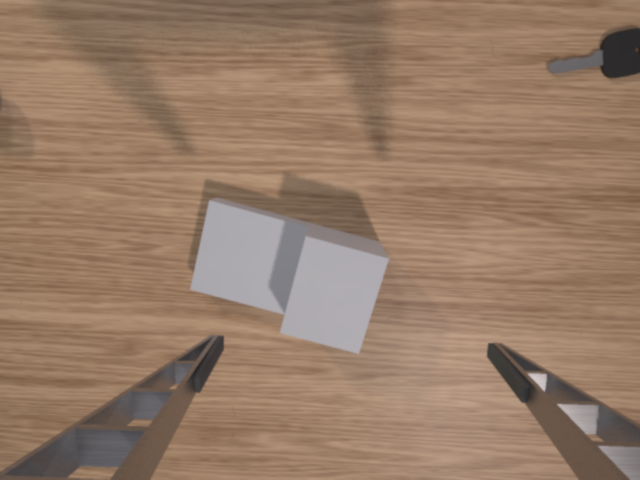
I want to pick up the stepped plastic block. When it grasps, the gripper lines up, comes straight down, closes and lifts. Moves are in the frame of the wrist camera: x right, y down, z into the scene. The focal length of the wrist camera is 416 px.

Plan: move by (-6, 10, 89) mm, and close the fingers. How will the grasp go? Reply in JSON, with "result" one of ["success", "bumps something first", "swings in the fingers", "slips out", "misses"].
{"result": "slips out"}
